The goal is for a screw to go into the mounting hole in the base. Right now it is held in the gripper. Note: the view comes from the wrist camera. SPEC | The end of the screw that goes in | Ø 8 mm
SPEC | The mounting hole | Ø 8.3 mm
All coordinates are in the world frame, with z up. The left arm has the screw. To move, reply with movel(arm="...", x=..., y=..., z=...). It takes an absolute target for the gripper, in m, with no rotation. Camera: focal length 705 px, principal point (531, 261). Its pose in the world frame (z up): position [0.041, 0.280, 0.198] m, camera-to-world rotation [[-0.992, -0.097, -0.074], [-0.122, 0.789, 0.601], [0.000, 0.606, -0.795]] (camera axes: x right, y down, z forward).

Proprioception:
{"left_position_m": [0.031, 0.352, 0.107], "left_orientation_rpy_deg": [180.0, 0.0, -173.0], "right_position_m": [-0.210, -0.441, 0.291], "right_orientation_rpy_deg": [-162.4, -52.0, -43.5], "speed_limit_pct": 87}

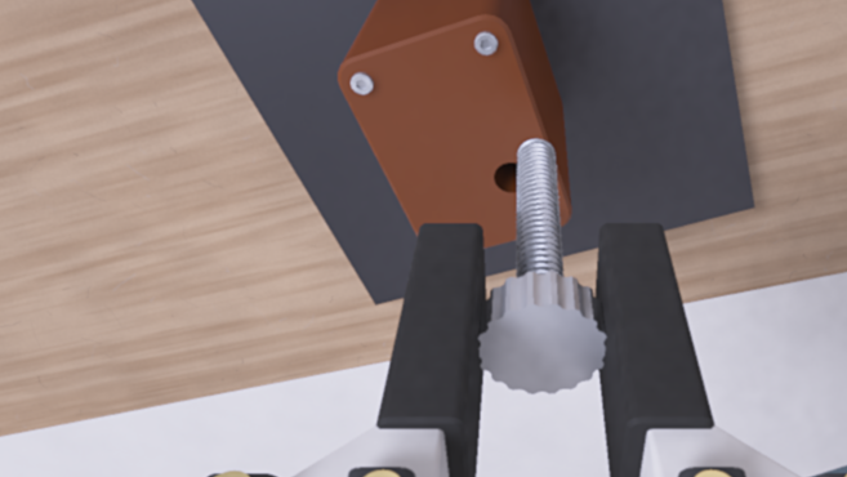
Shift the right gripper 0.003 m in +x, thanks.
movel(arm="right", x=-0.207, y=-0.441, z=0.291)
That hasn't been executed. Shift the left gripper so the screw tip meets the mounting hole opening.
movel(arm="left", x=0.035, y=0.367, z=0.091)
